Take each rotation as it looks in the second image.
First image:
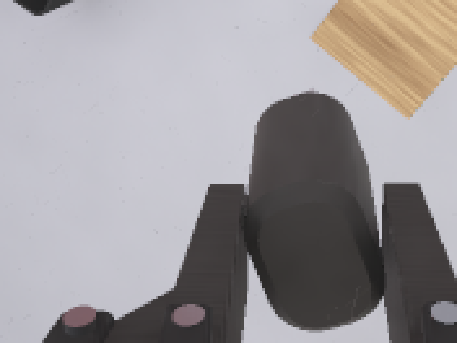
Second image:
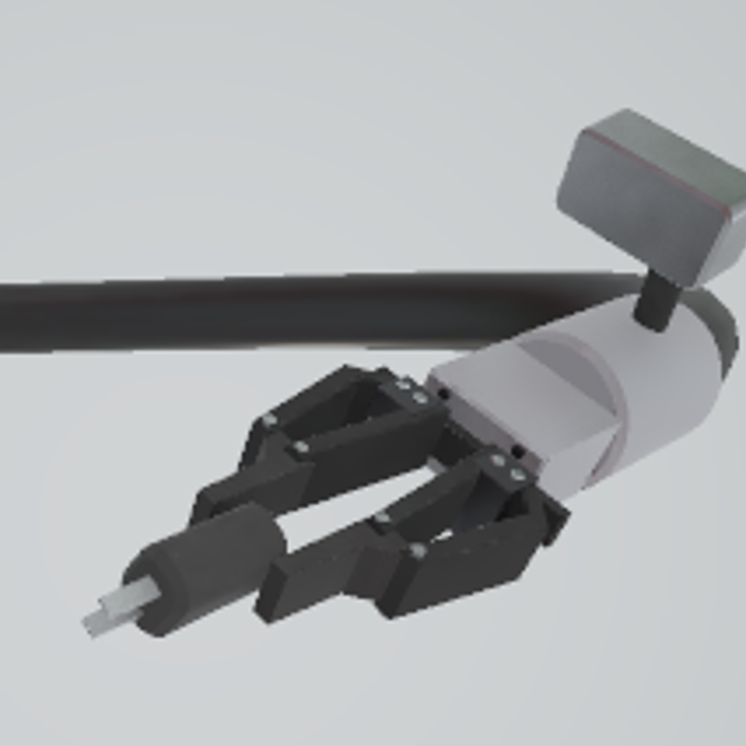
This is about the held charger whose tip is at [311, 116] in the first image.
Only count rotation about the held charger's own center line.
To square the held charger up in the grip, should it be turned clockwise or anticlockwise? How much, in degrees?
Anticlockwise, 18.8 deg

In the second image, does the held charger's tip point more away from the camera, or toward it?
Toward
